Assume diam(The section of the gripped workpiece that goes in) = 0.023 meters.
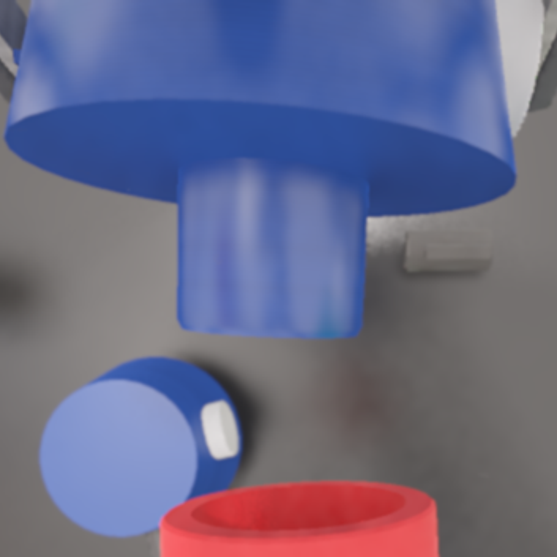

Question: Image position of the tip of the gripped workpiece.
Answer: (271, 331)

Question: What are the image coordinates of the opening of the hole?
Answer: (300, 503)

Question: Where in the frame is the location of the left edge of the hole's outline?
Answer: (192, 510)

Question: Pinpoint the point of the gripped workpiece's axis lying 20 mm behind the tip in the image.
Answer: (276, 167)

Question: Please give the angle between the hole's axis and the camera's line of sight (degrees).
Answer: 78.7

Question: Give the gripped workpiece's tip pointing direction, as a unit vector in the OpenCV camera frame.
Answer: [-0.05, 0.99, 0.14]

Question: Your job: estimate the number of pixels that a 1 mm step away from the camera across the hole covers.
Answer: 1.6

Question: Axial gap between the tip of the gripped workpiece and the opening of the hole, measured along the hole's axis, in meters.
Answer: 0.0217 m

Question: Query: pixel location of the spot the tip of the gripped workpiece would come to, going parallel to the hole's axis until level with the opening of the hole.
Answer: (277, 502)

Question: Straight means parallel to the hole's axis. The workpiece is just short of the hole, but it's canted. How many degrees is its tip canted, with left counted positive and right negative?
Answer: +4.2°

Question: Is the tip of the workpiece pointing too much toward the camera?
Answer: No

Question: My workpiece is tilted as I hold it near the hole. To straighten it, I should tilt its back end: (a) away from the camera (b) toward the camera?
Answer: a
